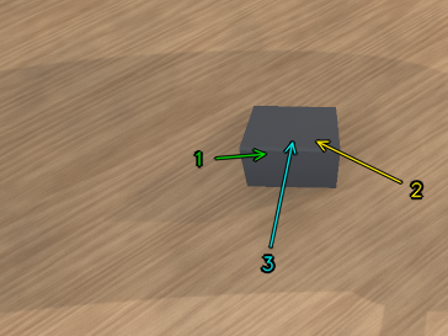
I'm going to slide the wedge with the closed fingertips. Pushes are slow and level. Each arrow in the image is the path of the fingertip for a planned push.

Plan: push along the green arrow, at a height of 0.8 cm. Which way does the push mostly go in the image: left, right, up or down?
right

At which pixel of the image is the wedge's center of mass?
[292, 145]

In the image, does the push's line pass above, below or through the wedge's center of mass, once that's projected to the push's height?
Through it

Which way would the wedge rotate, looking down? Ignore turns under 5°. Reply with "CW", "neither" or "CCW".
neither
